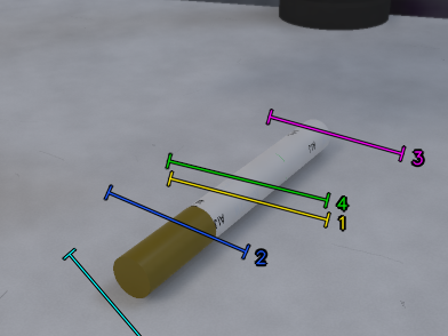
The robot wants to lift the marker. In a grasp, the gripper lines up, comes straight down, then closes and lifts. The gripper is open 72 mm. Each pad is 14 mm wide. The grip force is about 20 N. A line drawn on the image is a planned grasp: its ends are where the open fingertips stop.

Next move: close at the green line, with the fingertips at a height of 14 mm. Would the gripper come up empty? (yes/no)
yes
